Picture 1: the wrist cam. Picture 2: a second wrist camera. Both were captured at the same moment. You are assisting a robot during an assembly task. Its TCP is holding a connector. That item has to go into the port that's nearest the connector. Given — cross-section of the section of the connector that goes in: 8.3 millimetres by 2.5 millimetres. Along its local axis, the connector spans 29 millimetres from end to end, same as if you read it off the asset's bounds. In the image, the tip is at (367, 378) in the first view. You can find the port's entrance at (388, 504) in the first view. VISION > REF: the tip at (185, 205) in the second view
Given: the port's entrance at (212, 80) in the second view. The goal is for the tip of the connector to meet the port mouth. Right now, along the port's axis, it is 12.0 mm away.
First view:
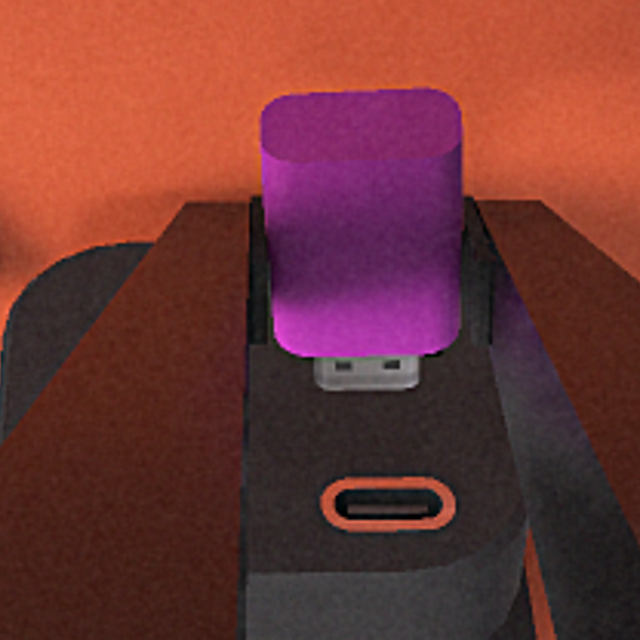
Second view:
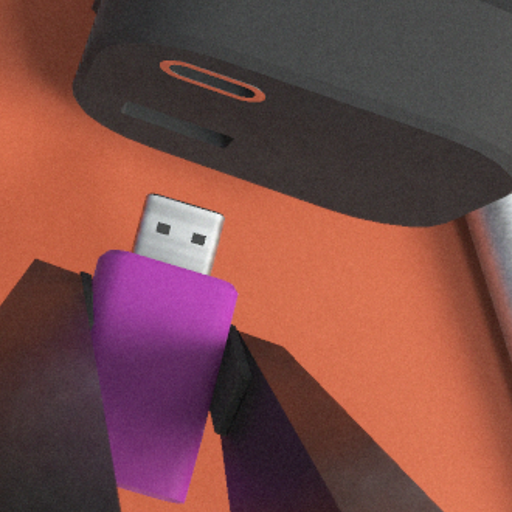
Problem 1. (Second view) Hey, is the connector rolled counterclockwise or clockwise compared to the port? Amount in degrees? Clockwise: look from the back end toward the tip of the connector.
Clockwise, 2 deg

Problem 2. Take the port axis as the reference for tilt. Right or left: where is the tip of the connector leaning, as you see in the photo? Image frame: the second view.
left

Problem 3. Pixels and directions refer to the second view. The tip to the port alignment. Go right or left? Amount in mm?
Left, 1.4 mm

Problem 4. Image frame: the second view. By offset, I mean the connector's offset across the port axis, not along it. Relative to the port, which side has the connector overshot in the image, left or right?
Right

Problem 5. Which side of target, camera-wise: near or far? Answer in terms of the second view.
Far.

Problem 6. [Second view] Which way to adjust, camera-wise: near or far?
Near.
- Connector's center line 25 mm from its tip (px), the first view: (361, 161)
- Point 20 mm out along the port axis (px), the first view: (399, 346)
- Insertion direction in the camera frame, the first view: [0.06, 0.73, 0.68]
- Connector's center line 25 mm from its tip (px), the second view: (123, 446)
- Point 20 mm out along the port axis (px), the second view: (150, 269)
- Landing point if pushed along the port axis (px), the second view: (221, 96)
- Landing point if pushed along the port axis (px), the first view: (362, 469)

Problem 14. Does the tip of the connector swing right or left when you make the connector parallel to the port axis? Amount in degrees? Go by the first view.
Left, 3 deg
